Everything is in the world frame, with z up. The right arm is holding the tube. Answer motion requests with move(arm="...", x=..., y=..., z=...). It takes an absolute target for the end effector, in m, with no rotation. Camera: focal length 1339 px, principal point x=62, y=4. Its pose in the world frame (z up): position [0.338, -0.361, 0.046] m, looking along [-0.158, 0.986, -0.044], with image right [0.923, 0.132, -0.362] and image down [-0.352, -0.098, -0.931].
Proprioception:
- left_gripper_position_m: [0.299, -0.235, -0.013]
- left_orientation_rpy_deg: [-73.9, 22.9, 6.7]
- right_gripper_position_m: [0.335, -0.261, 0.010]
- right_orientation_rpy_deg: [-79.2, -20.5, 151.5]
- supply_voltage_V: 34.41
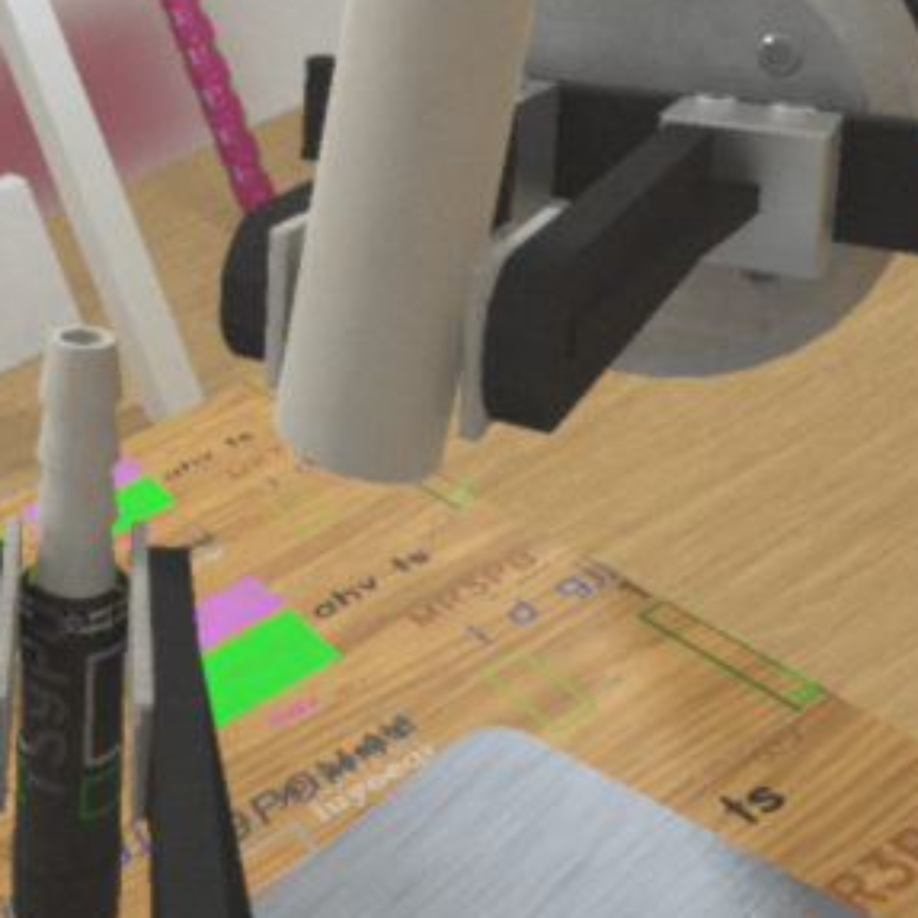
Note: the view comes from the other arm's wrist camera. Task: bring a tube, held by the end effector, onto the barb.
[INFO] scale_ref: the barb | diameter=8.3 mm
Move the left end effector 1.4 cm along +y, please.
move(arm="left", x=0.299, y=-0.221, z=-0.013)
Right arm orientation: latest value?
[-79.2, -20.5, 151.5]
